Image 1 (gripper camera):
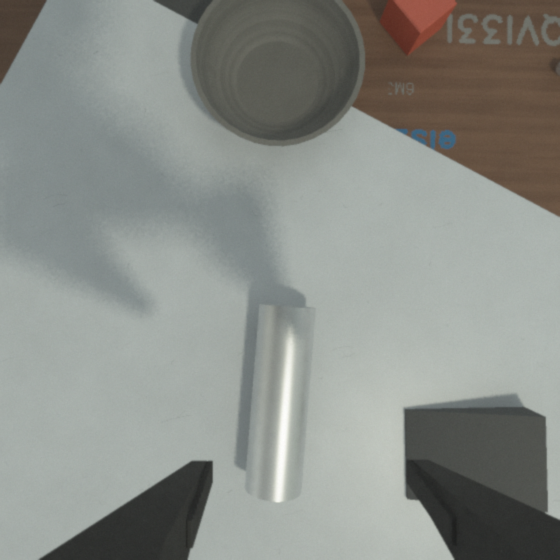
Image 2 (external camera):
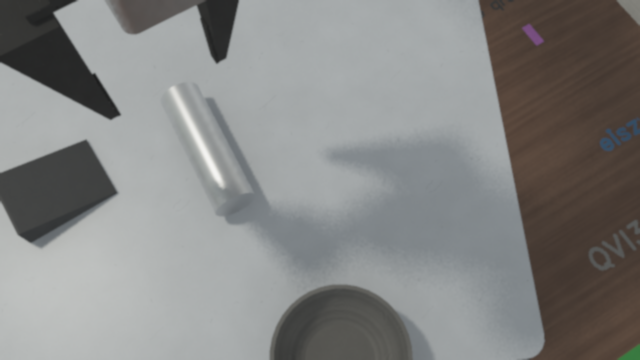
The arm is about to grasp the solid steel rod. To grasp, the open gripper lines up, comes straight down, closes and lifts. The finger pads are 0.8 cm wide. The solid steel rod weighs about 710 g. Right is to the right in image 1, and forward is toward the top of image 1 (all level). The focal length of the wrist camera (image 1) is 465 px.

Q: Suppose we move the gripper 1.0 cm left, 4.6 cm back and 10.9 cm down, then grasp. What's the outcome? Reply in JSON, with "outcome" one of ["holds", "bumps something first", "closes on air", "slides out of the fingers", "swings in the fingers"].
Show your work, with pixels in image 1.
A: Open fingertips: (219, 476) and (334, 476)
Their height above the table: 1.6 cm
Way in: clear.
The fingers overlap it by 1.7 cm from their tips.
Width at the pads: 3.3 cm
Once gripped, the pads press on it about 5° from head-on.
Weight: about 710 g
Center of mass: (280, 396), 4.6 cm horizontally from the middle of where it's gripped
That's more twist than the pads can resist.
Answer: {"outcome": "swings in the fingers"}
